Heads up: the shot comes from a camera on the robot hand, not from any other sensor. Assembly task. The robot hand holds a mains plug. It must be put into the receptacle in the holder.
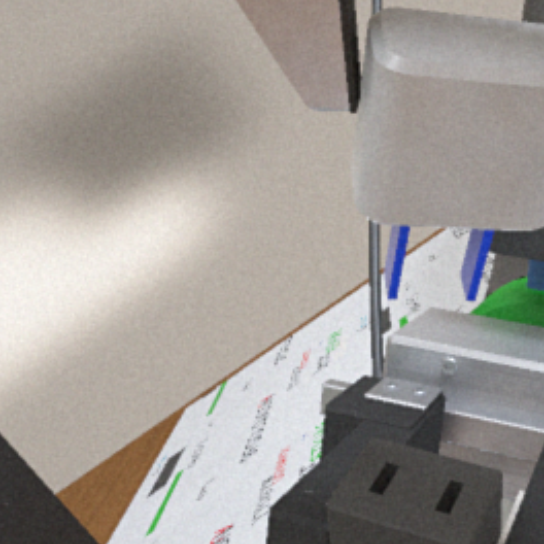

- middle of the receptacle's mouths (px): x=416, y=487
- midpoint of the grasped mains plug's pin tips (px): x=429, y=288
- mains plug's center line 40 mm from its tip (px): x=477, y=64
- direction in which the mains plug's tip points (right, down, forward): [-0.20, 0.78, 0.60]
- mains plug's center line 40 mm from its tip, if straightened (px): x=424, y=41
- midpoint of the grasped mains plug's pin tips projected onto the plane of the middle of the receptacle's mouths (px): x=432, y=468

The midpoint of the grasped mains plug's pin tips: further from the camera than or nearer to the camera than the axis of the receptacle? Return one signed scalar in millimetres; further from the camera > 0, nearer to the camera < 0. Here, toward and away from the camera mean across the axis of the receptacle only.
+4.5

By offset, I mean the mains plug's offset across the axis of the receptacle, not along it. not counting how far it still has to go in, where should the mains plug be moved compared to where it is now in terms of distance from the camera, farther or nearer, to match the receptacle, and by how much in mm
nearer, 4.5 mm

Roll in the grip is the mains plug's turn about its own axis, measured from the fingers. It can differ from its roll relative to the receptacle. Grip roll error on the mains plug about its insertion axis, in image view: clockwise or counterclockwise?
counterclockwise

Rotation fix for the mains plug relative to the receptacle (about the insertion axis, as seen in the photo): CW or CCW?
CW

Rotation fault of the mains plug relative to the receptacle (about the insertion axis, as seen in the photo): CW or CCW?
CCW

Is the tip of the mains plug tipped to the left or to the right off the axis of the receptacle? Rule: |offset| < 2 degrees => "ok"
left

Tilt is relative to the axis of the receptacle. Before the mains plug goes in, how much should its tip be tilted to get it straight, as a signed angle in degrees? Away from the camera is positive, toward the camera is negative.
-11°

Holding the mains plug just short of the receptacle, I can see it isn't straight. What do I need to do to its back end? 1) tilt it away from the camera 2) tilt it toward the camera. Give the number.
1

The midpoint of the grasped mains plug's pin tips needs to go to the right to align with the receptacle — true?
no

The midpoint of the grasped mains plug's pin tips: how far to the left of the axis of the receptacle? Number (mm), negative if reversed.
-2.9

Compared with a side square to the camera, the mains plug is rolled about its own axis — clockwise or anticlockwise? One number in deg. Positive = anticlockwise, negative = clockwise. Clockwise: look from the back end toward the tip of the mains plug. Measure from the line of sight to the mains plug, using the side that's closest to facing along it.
+16

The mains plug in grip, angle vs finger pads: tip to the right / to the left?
left
